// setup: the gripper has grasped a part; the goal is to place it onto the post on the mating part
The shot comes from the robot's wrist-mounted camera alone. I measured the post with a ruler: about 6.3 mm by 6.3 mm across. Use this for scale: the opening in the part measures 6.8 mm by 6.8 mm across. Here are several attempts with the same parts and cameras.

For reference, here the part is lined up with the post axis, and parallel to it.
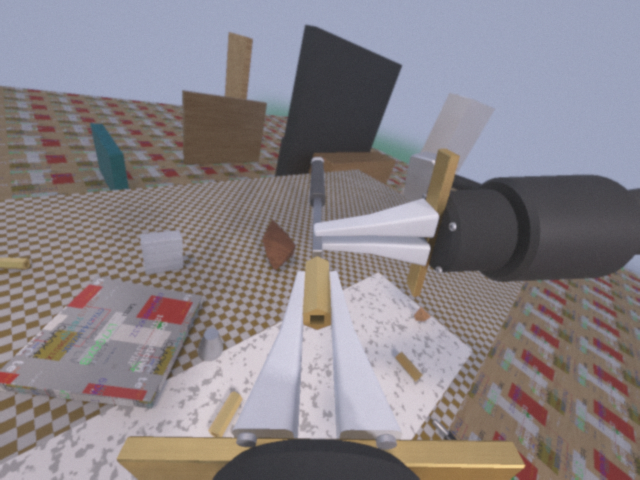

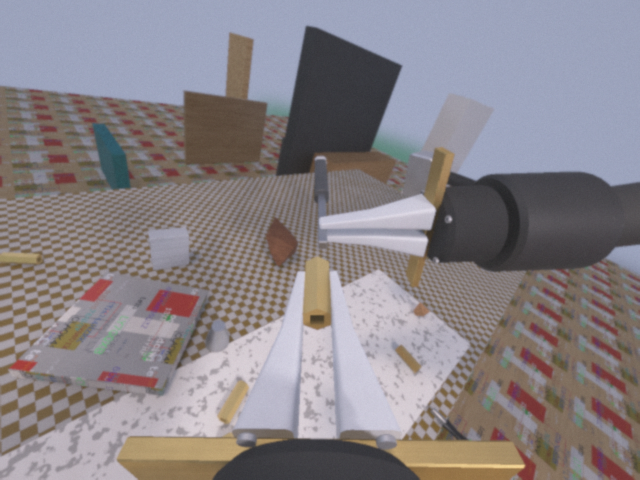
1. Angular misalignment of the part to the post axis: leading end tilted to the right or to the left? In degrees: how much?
0°
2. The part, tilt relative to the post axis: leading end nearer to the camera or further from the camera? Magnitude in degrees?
0°
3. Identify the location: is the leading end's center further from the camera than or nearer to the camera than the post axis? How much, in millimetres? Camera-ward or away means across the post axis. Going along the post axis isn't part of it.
nearer, 2.5 mm
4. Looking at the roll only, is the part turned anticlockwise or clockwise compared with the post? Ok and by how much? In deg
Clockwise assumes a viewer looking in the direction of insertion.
0°
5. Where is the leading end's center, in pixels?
(317, 266)
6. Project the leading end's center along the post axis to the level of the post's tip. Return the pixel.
(317, 242)
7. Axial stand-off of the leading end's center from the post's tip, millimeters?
24.5 mm

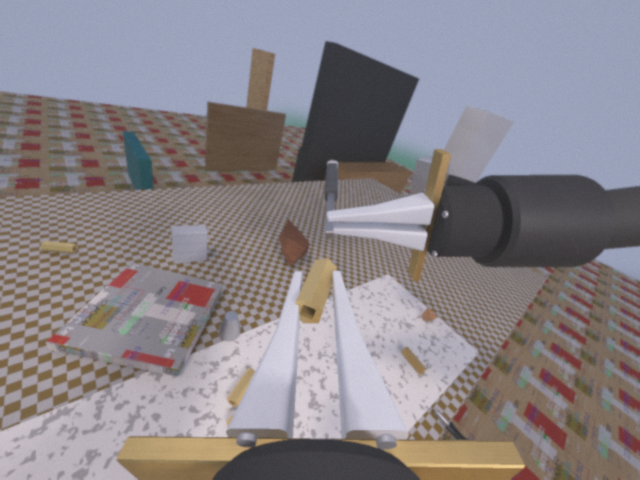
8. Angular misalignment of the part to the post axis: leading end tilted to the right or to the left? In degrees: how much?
right, 10°
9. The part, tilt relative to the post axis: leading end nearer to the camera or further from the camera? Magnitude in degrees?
further, 6°
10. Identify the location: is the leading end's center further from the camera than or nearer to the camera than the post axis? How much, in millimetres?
nearer, 3.5 mm
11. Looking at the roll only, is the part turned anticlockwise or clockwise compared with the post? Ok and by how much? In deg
clockwise, 15°
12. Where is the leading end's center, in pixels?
(324, 268)
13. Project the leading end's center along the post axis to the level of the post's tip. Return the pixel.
(326, 231)
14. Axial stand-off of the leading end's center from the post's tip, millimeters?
44.3 mm
